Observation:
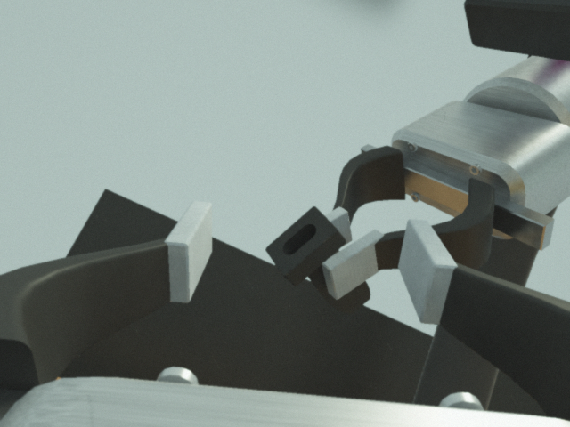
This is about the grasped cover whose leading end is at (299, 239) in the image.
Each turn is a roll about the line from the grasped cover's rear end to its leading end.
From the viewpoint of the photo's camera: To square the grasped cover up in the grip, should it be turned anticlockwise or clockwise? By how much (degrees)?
anticlockwise, 8 degrees
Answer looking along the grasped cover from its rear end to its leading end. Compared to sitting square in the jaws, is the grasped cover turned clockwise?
no
